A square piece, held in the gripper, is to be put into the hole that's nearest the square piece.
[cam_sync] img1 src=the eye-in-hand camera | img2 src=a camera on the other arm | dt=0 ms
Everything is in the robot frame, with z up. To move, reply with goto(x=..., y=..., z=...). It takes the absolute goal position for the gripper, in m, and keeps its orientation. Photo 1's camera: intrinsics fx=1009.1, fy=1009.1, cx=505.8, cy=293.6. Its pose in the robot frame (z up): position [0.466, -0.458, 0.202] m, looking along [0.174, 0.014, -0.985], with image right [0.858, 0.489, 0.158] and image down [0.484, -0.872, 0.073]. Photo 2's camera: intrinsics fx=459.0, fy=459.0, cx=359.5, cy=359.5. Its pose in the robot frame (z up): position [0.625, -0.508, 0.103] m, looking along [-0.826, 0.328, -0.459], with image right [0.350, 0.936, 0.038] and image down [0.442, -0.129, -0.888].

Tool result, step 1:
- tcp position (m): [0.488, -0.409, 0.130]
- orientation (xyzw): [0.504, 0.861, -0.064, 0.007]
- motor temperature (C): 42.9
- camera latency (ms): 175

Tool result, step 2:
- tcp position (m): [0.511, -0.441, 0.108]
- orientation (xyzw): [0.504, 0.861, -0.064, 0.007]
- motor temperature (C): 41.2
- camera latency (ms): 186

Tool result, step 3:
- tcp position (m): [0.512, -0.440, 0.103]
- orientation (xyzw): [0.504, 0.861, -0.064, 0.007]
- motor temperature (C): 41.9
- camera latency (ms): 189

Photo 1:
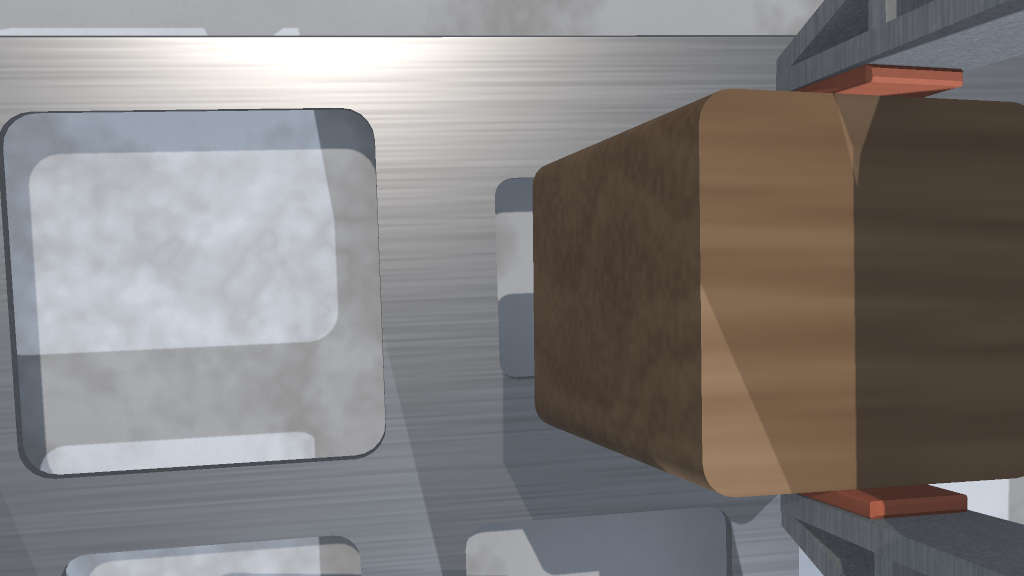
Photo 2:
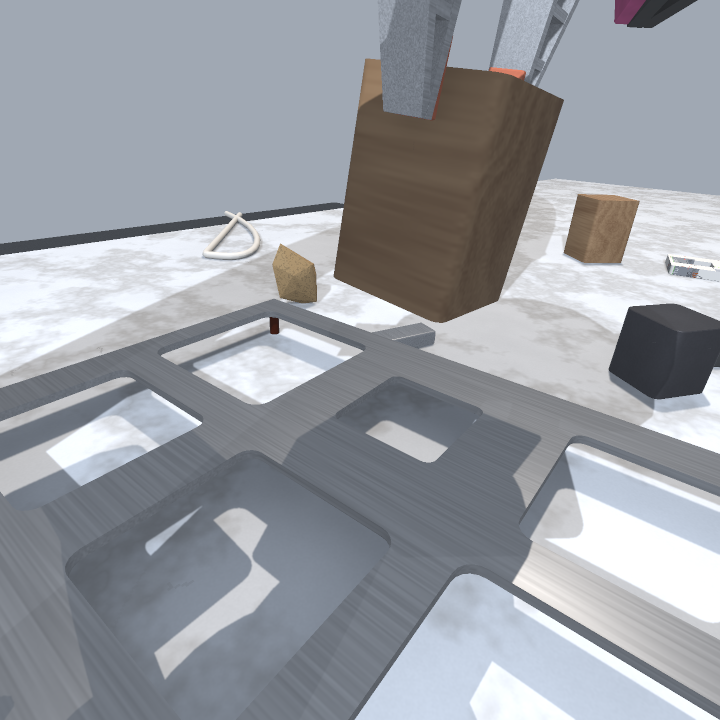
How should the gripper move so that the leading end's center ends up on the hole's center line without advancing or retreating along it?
goto(x=0.514, y=-0.439, z=0.103)
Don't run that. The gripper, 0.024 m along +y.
goto(x=0.512, y=-0.416, z=0.103)
